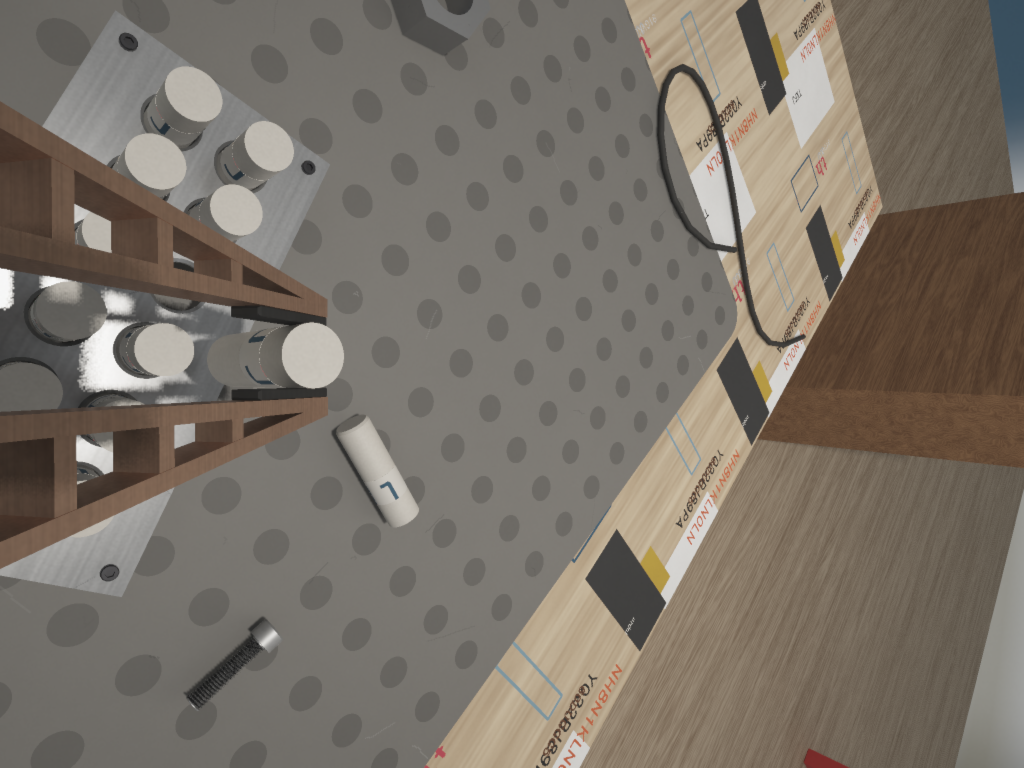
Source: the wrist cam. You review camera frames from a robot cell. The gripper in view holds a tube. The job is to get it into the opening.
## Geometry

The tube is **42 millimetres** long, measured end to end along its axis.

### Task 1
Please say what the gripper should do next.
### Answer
Swing the tube's back end 3.5° left, pivoting on its tip. Shift the tube 0.46 cm left and 2.04 cm toward the top of the picture. Then slide it straight in.
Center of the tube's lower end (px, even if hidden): [233, 360]
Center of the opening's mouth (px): [179, 286]
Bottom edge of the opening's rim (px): [180, 310]
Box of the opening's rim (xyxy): [152, 261, 206, 310]
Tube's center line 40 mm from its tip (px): [308, 355]
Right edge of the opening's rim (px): [206, 287]
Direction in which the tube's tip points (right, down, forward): [-0.69, 0.00, 0.72]

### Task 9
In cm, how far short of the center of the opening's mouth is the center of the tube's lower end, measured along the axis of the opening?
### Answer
Unclear from nearly end-on: about 1.40 to 3.50 cm. A look from the side would help.
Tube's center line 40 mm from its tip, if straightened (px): [296, 361]
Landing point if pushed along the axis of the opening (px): [199, 360]
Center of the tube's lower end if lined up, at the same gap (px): [211, 274]
